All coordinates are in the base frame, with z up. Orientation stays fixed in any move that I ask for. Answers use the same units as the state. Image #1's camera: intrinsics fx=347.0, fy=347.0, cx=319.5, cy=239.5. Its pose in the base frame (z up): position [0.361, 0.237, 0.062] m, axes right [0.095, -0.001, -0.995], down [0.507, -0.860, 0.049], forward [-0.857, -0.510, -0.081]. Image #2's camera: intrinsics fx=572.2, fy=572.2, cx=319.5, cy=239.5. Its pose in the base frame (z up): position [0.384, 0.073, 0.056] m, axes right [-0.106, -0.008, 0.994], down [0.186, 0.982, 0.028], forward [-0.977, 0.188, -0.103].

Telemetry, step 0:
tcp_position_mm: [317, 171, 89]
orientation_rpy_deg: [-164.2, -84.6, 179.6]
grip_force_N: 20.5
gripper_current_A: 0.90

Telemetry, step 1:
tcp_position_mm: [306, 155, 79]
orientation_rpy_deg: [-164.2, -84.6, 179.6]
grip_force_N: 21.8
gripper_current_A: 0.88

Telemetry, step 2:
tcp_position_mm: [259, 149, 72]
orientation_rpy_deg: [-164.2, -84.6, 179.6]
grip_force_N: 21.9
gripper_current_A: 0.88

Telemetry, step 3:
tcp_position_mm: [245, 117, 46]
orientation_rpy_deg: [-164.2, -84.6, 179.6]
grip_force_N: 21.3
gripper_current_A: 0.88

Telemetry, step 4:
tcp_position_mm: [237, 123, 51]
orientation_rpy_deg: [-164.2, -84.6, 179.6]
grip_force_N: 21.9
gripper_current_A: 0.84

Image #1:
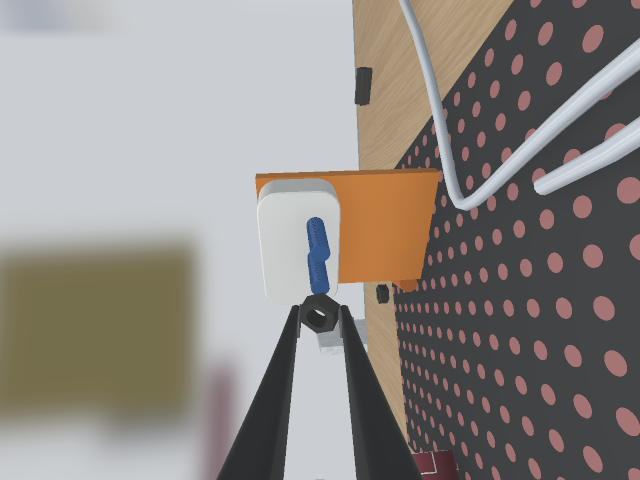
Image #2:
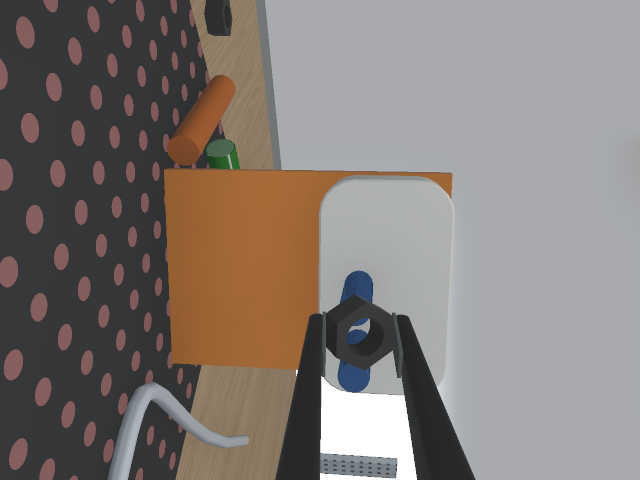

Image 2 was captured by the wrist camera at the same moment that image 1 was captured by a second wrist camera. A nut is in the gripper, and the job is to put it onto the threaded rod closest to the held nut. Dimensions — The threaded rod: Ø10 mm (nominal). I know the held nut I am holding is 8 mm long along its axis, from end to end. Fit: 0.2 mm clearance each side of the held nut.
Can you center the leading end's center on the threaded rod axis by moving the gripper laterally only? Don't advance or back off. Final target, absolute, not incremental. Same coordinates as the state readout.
[237, 123, 51]
